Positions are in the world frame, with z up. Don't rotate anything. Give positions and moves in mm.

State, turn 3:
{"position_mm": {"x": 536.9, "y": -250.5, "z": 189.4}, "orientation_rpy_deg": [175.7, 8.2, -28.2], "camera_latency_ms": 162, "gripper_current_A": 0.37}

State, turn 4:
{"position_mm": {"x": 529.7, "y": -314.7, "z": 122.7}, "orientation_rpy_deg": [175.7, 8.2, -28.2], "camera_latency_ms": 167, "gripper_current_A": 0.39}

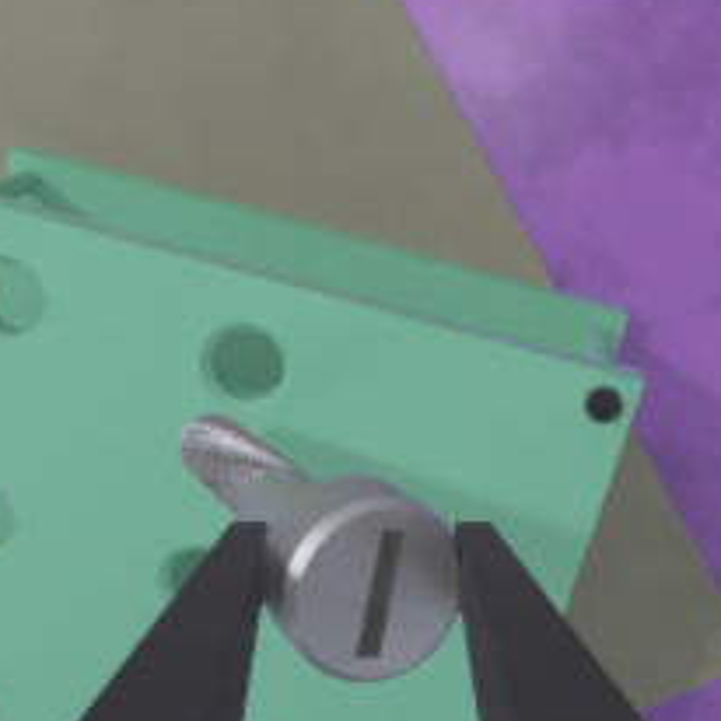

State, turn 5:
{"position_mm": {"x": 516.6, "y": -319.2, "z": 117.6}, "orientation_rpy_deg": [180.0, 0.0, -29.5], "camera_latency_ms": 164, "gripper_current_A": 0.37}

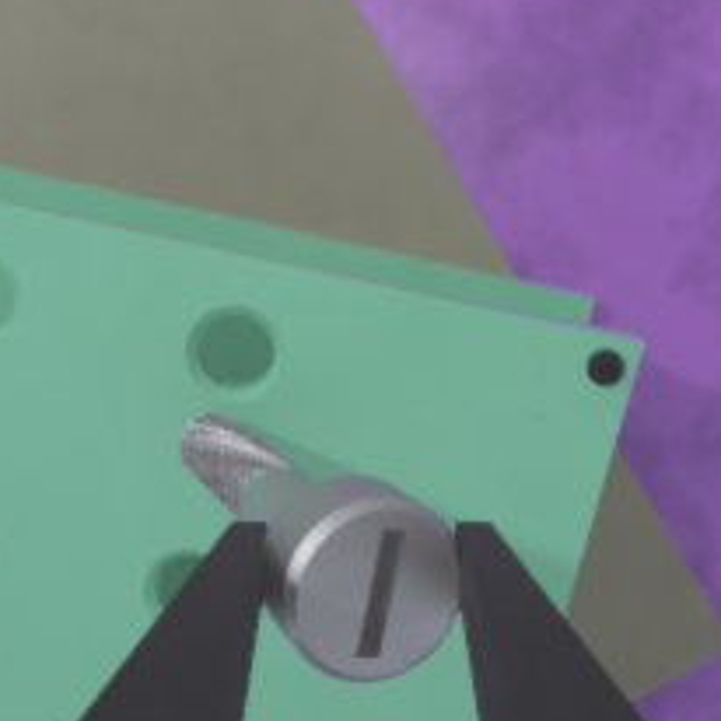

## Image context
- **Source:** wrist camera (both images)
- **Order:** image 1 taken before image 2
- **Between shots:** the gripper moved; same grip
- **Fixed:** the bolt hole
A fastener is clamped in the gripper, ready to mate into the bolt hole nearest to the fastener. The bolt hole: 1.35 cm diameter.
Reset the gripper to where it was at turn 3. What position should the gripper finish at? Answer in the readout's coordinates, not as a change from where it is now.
{"x": 536.9, "y": -250.5, "z": 189.4}
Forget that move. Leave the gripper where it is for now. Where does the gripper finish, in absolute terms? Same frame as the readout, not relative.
{"x": 516.6, "y": -319.2, "z": 117.6}
